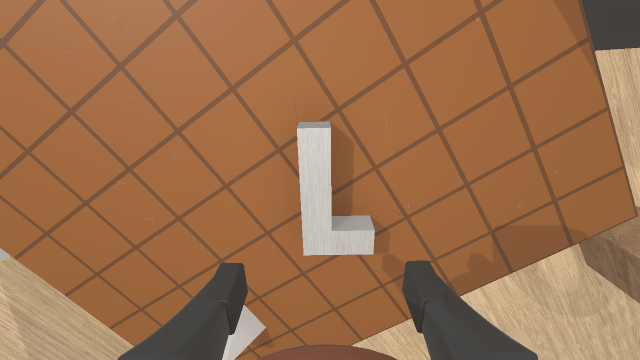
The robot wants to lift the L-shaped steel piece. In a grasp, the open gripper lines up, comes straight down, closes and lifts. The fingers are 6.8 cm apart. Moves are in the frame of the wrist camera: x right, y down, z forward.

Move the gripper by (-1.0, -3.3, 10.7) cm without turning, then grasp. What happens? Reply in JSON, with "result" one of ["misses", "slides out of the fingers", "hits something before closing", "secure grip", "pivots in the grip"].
{"result": "secure grip"}

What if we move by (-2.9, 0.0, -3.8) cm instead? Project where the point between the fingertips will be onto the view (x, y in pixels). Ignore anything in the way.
(227, 323)

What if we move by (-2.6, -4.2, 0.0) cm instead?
(264, 179)
